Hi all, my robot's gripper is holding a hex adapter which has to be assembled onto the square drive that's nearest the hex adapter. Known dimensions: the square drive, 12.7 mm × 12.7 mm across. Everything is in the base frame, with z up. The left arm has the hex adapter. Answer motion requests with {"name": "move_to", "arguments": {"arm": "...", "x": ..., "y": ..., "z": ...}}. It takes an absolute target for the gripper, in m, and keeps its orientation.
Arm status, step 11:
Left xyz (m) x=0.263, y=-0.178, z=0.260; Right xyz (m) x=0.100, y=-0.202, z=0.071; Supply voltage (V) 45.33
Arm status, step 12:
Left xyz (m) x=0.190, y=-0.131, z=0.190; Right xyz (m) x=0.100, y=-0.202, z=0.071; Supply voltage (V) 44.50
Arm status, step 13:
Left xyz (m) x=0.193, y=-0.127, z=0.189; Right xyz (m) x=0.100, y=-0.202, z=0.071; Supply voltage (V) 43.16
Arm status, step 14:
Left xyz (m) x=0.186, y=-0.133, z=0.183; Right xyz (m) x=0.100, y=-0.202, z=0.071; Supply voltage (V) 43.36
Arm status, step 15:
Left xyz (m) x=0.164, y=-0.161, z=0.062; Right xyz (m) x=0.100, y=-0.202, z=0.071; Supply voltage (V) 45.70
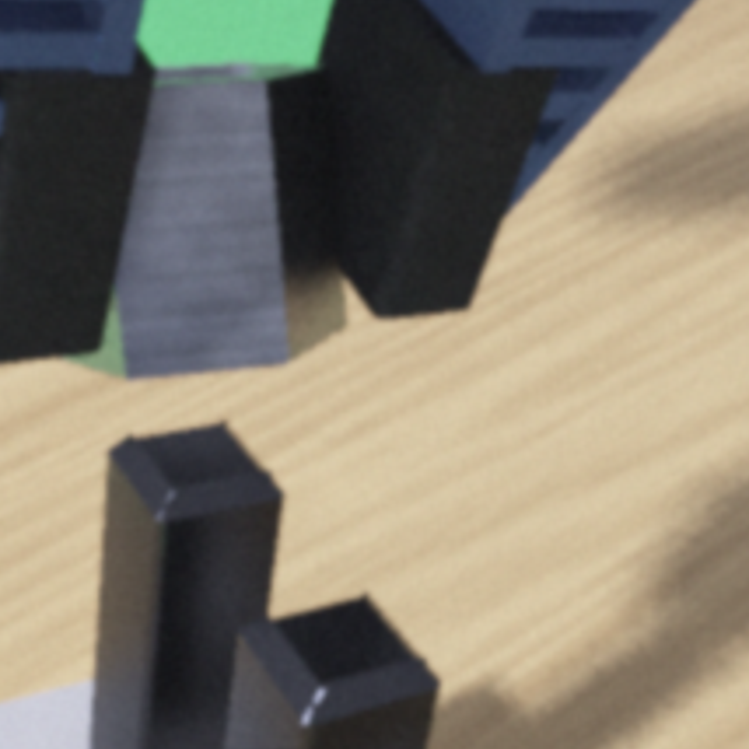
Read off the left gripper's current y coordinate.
-0.161
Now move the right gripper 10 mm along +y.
{"name": "move_to", "arguments": {"arm": "right", "x": 0.100, "y": -0.192, "z": 0.071}}
